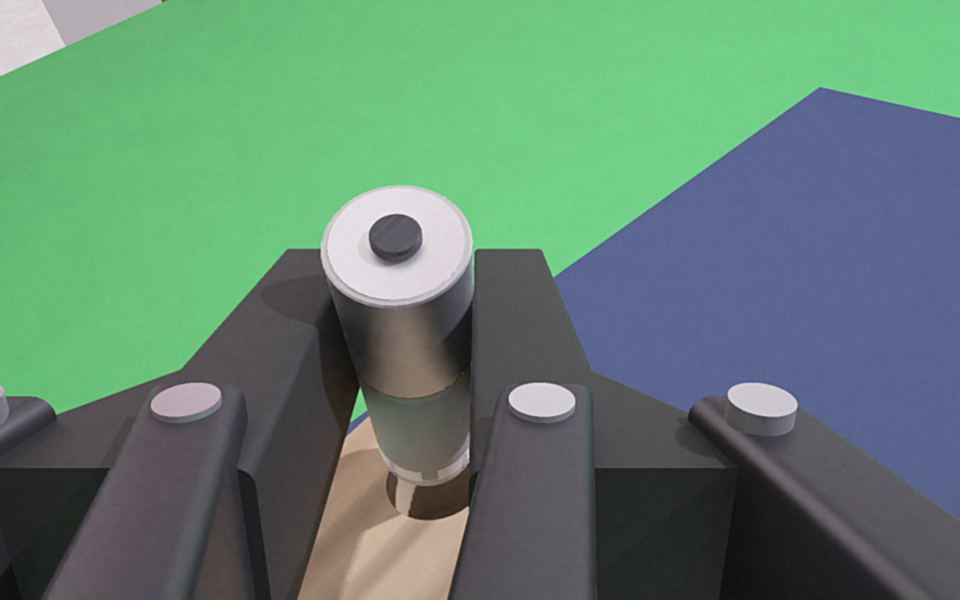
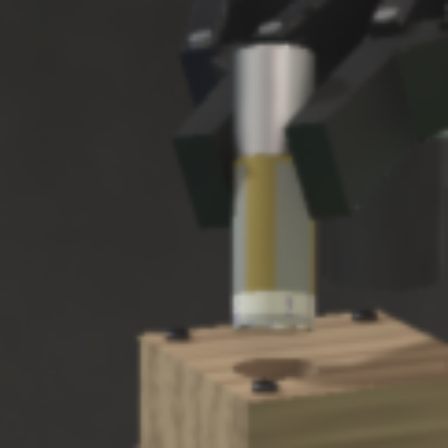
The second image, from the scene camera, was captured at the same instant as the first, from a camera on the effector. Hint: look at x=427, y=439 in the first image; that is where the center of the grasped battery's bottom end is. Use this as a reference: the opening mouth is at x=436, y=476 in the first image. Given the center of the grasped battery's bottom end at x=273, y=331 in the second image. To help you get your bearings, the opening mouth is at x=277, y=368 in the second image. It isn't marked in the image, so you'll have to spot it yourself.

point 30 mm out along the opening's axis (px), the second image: x=277, y=202
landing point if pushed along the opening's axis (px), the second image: x=273, y=370
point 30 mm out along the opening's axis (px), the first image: x=388, y=330
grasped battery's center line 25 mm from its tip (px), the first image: x=415, y=362
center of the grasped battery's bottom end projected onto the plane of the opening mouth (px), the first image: x=437, y=470
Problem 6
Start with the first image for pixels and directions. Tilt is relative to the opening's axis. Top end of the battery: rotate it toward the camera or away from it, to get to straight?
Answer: Away
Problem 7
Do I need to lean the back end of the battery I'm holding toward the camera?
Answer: No.
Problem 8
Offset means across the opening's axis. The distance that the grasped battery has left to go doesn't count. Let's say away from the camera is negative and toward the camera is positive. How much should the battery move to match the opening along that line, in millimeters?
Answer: +1.1 mm
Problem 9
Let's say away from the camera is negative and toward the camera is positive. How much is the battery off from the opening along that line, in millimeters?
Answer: -1.1 mm
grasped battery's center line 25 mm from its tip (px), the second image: x=274, y=191
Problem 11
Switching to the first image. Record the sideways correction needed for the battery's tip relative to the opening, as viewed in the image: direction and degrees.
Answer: Right, 3.4°
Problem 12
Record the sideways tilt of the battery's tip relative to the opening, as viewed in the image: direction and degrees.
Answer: Left, 3.4°
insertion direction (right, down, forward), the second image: [-0.01, 0.97, 0.26]
